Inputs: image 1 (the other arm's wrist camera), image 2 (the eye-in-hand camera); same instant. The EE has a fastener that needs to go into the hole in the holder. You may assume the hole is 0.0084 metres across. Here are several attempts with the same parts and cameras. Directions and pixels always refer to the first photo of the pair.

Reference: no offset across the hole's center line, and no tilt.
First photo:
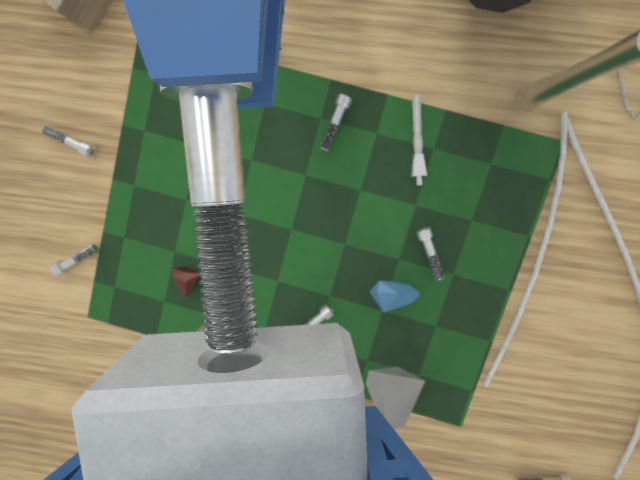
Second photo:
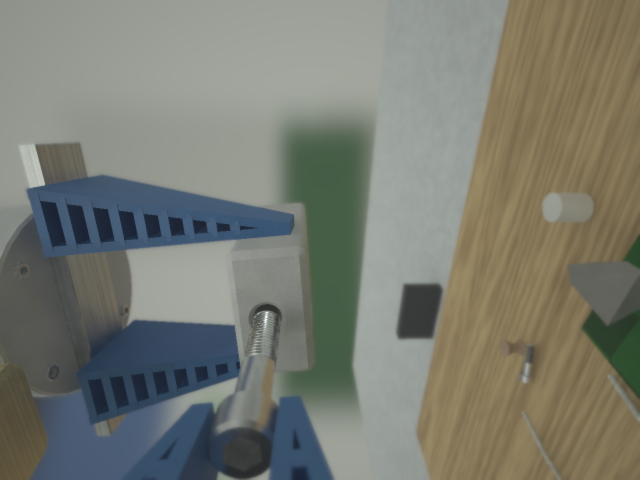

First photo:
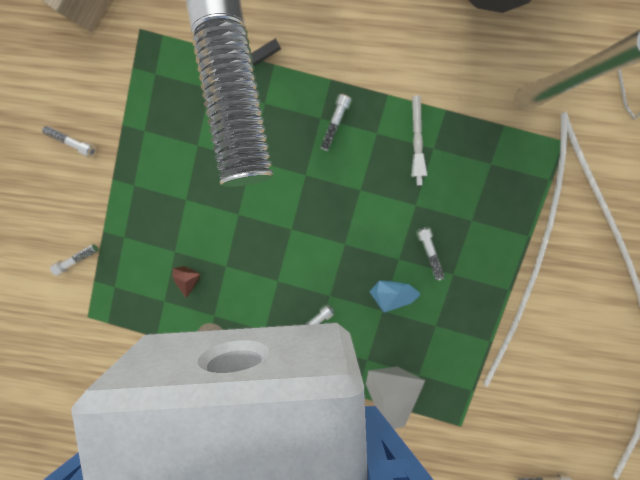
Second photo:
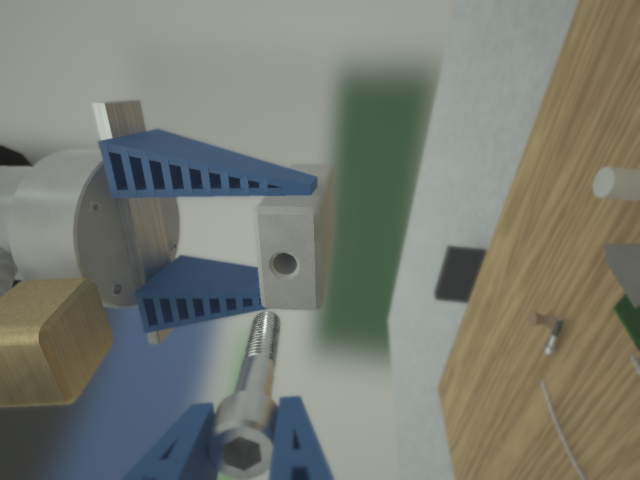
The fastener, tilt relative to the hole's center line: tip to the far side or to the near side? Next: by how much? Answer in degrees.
Near side, 9.6°

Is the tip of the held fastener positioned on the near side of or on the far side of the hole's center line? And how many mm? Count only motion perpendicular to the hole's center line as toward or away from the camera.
Near side, 1.1 mm

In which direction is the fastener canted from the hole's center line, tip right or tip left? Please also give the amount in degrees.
Right, 5.3°
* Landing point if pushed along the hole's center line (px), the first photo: (262, 354)

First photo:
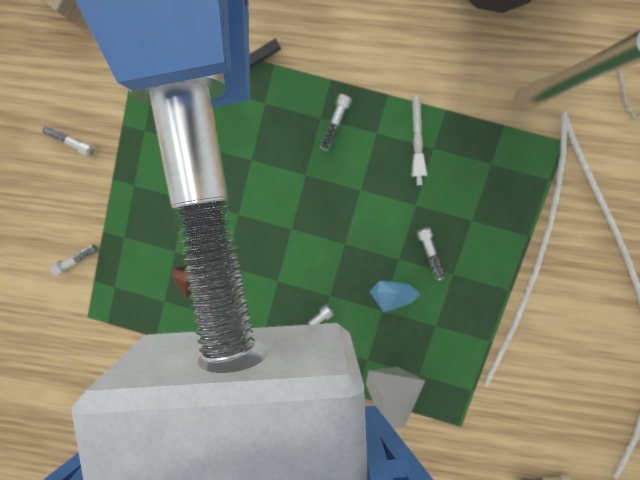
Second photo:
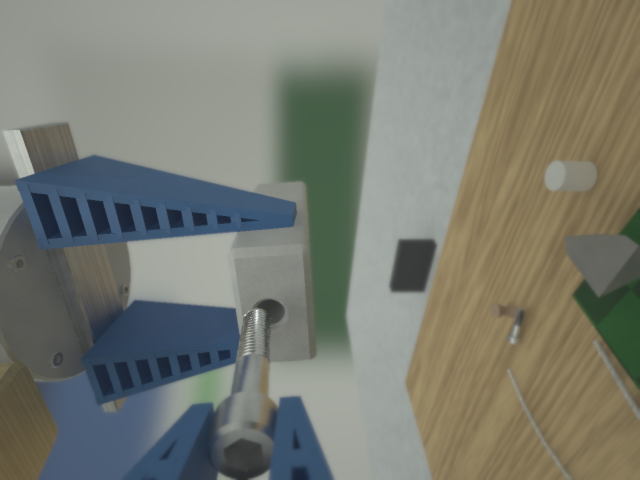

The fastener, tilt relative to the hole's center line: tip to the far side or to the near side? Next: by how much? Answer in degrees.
Near side, 5.0°

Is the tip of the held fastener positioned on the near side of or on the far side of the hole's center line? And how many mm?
Near side, 3.4 mm

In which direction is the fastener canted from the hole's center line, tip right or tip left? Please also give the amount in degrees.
Right, 4.7°
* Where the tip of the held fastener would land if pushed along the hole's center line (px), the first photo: (230, 366)

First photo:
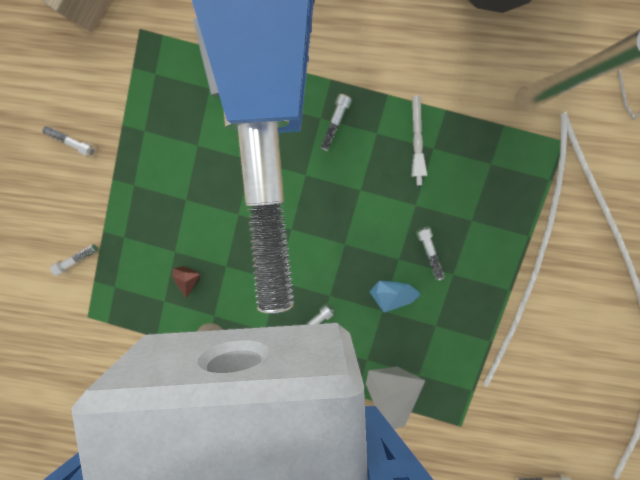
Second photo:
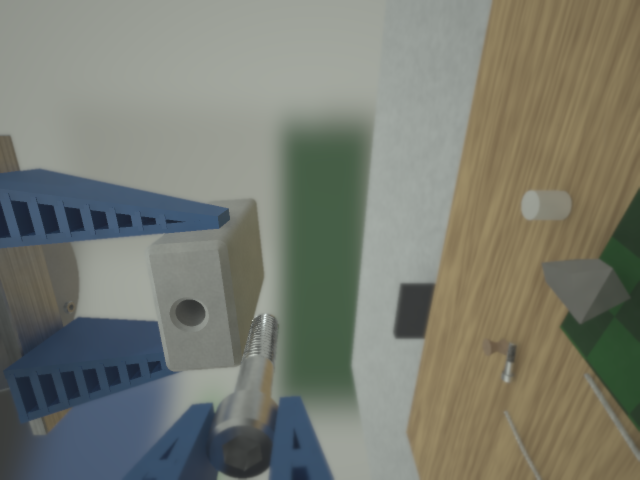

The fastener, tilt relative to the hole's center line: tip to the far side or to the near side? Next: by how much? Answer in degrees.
Near side, 1.0°

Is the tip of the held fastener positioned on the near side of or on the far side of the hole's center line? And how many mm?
Far side, 19.7 mm

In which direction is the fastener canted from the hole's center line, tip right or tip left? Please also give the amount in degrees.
Right, 1.1°
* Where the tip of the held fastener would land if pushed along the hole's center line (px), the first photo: (275, 308)

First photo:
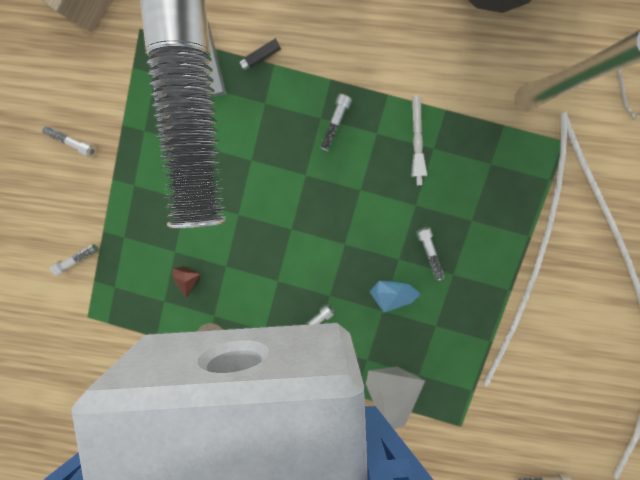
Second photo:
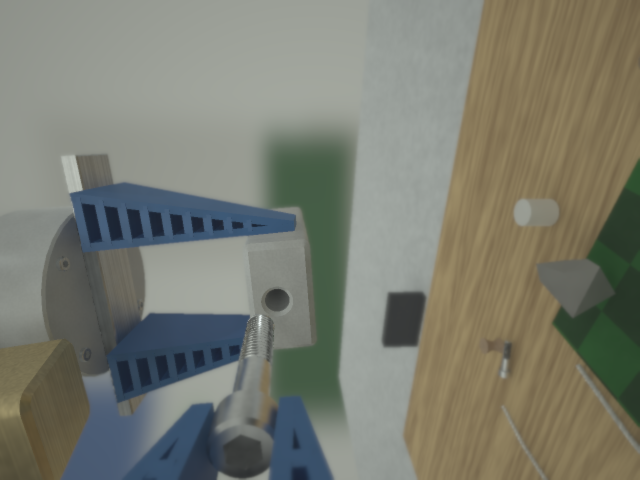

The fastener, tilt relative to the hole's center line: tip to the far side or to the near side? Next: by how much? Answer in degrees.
0.0°

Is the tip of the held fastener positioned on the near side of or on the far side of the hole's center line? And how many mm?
Near side, 3.3 mm

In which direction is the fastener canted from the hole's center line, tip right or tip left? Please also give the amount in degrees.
0.0°
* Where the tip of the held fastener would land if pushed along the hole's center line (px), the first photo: (213, 369)
